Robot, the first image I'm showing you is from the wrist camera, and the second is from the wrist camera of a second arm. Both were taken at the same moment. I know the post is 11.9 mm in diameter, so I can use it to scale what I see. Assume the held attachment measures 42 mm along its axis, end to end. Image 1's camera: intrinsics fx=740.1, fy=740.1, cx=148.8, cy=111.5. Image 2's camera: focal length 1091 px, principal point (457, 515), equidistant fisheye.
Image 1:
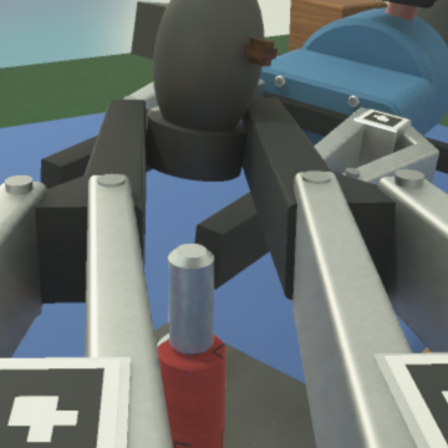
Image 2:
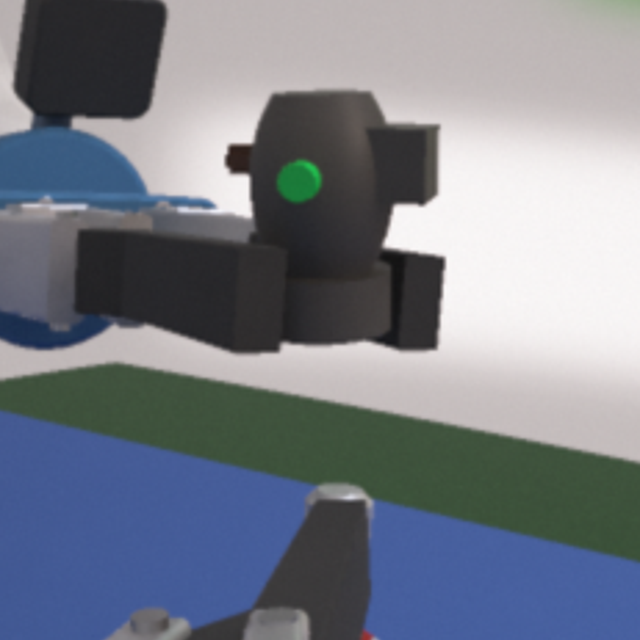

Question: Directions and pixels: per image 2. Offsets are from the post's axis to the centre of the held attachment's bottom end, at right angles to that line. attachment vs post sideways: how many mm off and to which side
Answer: 4.7 mm, left
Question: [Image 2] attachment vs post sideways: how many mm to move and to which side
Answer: 4.7 mm, right
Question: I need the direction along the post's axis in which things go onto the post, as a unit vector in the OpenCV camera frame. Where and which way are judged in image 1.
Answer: [0.02, 0.96, 0.29]
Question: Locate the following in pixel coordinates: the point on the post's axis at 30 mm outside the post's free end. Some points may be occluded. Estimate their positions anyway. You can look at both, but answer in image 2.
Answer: (352, 318)
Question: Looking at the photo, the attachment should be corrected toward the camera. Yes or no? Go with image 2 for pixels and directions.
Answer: Yes
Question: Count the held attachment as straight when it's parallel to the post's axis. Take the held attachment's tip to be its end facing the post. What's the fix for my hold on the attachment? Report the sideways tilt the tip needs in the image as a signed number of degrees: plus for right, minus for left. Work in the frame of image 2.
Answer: -5°
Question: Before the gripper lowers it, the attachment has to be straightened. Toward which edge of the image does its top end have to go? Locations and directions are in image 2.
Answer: Right
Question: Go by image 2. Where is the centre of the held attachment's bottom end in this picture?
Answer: (324, 328)
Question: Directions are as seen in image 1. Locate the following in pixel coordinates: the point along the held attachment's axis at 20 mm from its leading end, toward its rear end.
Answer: (204, 83)
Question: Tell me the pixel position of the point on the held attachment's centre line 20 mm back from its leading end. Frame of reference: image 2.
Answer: (322, 216)
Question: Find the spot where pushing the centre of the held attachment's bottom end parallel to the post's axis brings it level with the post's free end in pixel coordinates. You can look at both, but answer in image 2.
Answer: (314, 475)
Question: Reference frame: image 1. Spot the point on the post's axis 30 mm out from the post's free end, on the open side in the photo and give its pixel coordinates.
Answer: (191, 140)
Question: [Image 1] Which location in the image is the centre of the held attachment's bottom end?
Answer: (191, 166)
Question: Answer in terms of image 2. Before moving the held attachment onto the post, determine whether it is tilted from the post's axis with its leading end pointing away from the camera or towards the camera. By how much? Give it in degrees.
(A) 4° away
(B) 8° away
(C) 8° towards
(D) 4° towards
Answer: B
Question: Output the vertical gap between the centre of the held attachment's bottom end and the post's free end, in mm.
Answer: 27.0 mm
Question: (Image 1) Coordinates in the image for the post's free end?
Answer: (191, 250)
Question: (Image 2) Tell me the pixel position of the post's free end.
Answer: (339, 489)
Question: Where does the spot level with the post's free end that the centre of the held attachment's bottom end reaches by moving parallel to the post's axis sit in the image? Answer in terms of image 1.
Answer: (191, 268)
